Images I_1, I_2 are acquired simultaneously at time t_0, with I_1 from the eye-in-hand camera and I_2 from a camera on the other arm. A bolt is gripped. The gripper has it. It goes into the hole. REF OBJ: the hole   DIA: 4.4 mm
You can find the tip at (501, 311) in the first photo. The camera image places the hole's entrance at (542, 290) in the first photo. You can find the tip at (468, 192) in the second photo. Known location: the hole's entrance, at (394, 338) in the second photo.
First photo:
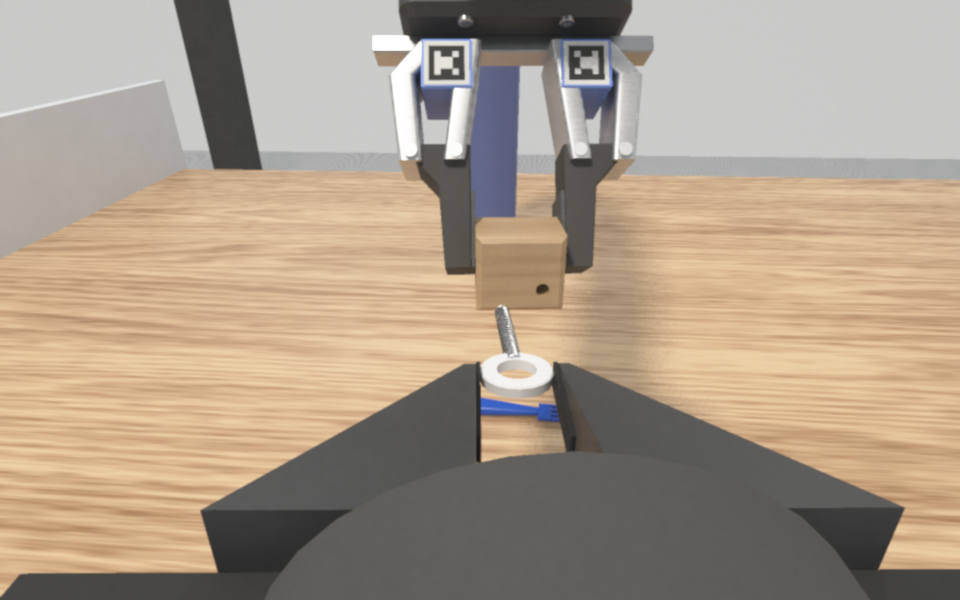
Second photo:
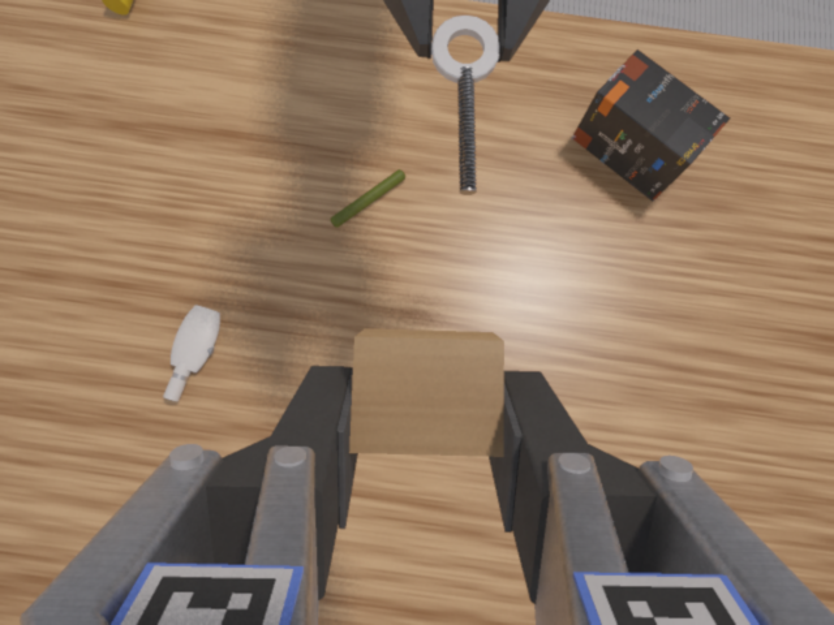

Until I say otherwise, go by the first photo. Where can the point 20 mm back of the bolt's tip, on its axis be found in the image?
(509, 345)

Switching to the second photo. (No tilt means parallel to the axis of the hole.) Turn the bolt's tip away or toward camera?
toward

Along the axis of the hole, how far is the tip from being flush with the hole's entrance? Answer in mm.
31.8 mm

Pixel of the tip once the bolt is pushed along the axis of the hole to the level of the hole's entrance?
(466, 336)

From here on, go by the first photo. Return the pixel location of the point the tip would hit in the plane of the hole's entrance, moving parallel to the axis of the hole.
(495, 269)

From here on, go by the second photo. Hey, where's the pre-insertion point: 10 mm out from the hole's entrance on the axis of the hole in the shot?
(395, 294)

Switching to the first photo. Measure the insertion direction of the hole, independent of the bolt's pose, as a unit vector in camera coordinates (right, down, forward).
[-0.02, -0.40, 0.91]

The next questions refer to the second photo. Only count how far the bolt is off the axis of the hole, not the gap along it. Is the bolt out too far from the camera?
No

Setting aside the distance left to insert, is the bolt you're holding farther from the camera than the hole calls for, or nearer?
Nearer

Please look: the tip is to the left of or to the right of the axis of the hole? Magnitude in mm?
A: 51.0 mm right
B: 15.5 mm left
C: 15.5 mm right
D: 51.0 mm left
C

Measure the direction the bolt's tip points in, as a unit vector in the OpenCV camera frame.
[0.01, 0.99, -0.12]
